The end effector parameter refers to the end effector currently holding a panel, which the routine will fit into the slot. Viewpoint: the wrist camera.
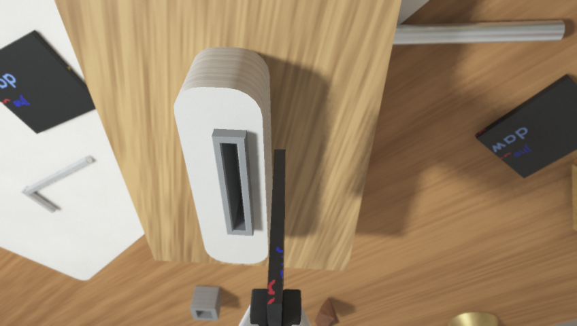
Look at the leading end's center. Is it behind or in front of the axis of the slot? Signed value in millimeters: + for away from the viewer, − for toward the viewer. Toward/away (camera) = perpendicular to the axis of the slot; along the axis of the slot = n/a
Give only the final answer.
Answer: -9

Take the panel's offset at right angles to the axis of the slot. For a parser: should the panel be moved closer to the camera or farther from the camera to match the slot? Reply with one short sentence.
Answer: It should be moved farther from the camera.

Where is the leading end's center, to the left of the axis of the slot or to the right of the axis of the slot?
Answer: Right
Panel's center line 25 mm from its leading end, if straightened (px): (274, 248)
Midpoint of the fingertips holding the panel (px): (276, 299)
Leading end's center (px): (280, 194)
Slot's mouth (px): (234, 192)

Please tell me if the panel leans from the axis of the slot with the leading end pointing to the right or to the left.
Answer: Left
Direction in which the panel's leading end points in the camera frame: [0.01, -0.74, 0.67]
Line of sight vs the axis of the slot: 49°

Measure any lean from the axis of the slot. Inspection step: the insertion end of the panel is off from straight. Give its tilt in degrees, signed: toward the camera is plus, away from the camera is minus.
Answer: 4°
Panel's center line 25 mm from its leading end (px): (278, 251)
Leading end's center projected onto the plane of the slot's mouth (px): (281, 183)
